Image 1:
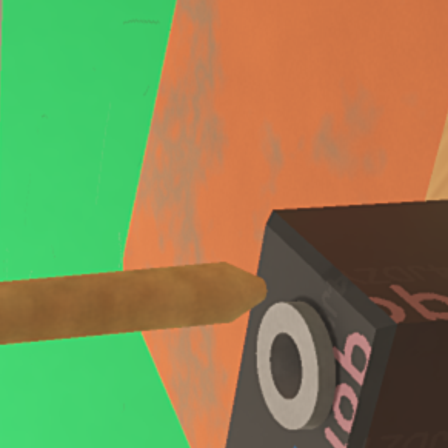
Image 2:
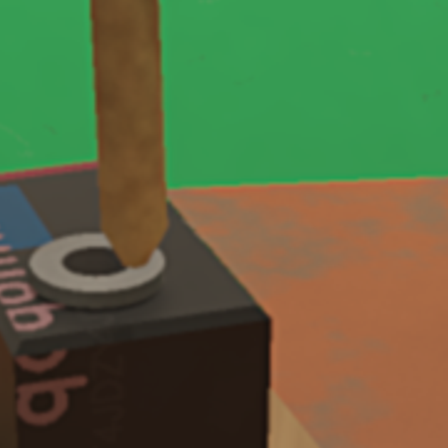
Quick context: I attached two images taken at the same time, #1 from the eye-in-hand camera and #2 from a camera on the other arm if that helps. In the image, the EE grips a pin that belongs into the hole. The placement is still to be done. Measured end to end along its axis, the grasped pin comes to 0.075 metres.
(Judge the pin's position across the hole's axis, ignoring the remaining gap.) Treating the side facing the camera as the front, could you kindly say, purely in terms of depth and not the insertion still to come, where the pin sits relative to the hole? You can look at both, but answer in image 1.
In front of it

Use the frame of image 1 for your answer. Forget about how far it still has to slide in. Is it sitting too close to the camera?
Yes
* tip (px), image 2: (135, 263)
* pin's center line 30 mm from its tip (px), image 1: (27, 310)
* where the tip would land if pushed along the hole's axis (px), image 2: (136, 296)
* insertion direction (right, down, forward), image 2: [0.05, 0.92, 0.39]
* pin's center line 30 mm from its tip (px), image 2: (125, 15)

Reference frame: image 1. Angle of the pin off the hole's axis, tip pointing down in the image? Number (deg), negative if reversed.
-1.4
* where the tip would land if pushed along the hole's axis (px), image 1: (294, 286)
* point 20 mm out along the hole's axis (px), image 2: (93, 108)
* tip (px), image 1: (261, 289)
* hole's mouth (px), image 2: (96, 261)
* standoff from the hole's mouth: 4.4 mm
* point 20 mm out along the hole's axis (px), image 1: (135, 377)
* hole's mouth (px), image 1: (285, 365)
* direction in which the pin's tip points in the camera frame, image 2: [0.08, 0.92, 0.39]
